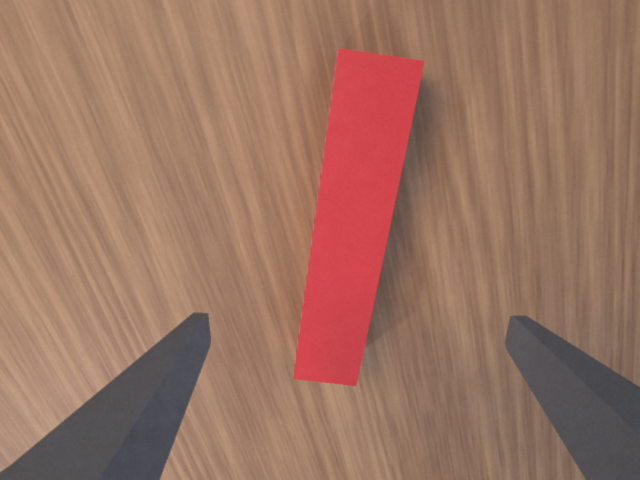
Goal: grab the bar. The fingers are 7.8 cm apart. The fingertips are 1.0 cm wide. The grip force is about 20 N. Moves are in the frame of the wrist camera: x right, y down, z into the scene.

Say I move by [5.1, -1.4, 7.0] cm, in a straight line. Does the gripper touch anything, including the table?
Yes
